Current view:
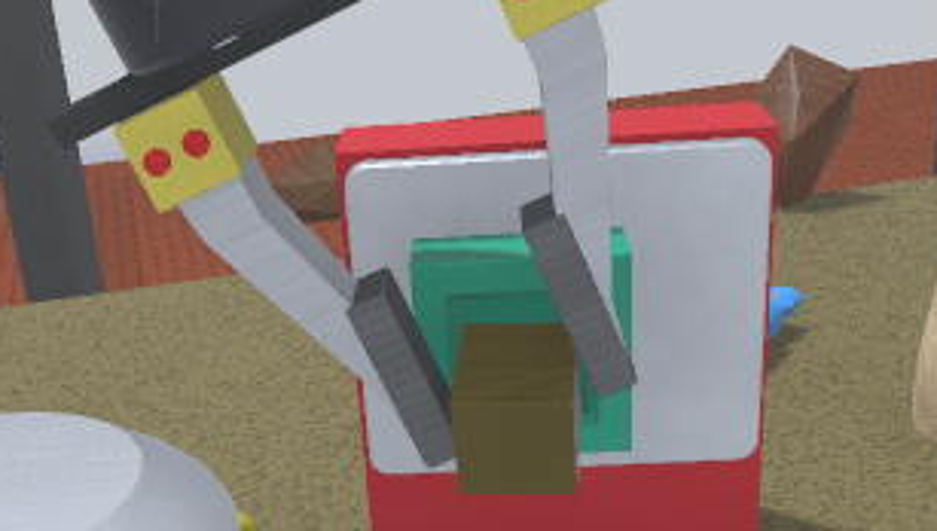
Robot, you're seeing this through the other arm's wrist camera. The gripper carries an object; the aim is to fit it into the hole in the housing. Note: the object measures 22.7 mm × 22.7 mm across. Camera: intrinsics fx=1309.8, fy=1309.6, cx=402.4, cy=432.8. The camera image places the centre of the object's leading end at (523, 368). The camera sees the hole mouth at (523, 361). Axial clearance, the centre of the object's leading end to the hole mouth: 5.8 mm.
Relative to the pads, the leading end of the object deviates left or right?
Right

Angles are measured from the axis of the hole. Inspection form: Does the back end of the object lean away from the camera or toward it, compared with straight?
The back end leans 13° away from the camera.

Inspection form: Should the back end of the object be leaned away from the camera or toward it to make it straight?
The back end should be leaned 13° toward the camera.

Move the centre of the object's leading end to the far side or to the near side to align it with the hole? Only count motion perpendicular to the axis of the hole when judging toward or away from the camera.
Far side

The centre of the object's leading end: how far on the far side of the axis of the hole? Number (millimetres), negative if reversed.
-1

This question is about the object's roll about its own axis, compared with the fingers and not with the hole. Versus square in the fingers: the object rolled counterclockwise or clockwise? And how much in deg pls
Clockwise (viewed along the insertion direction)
19° clockwise

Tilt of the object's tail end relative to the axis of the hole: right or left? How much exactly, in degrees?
7° left

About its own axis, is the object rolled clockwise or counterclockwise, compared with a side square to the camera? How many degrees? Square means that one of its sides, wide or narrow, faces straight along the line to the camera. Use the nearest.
8° counterclockwise
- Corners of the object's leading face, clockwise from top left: (463, 323), (577, 321), (581, 411), (472, 411)
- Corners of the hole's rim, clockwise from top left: (454, 303), (589, 296), (590, 417), (461, 423)
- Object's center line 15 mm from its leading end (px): (518, 414)
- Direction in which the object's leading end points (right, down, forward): [0.14, -0.64, 0.76]
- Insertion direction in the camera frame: [0.05, -0.44, 0.90]
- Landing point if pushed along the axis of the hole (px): (522, 356)
